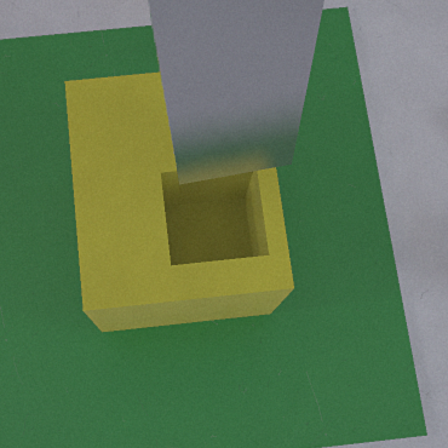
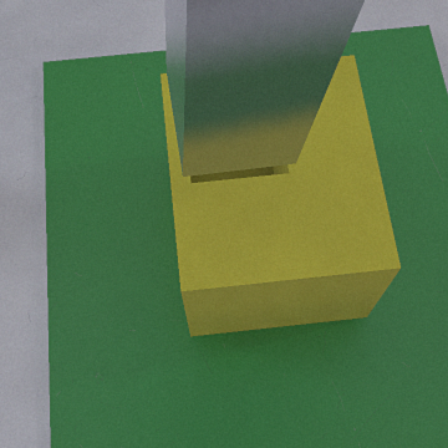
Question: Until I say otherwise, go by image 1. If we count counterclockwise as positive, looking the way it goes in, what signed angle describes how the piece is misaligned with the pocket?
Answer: 3°
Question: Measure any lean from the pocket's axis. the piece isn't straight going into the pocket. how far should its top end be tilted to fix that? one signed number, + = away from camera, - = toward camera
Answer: -5°
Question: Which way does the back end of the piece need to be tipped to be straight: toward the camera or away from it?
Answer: The back end needs to be tipped toward the camera.
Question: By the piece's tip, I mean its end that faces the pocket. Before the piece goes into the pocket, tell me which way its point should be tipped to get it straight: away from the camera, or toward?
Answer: Away
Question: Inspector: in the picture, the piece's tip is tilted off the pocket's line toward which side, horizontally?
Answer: Right
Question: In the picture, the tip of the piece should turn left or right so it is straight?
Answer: left
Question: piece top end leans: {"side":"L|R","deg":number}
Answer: {"side":"L","deg":6}
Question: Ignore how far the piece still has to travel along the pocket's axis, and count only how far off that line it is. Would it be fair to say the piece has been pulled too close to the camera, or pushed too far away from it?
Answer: pushed
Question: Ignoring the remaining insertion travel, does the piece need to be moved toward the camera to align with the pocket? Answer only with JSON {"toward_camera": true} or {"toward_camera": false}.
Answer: {"toward_camera": true}
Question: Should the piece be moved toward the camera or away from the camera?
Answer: toward the camera
